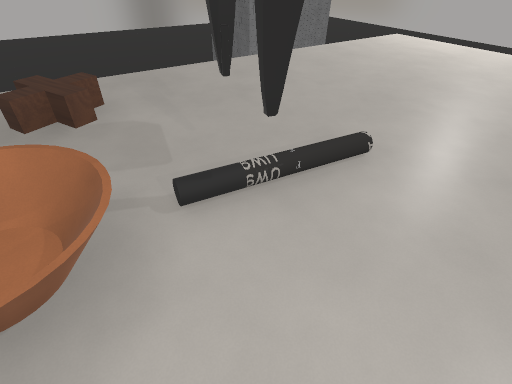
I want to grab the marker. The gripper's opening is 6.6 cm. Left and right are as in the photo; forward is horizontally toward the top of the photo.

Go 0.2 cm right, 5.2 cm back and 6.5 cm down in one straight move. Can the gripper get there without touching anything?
No
